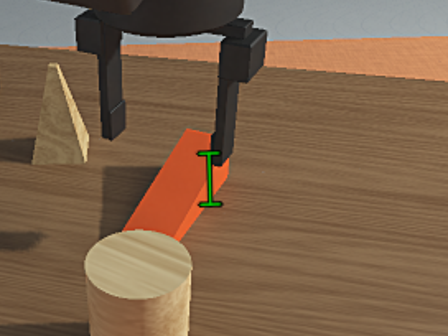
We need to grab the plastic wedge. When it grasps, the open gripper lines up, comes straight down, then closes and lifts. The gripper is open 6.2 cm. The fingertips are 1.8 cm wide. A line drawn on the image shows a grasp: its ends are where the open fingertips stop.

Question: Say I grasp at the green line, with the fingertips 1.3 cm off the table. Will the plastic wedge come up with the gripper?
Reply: No.
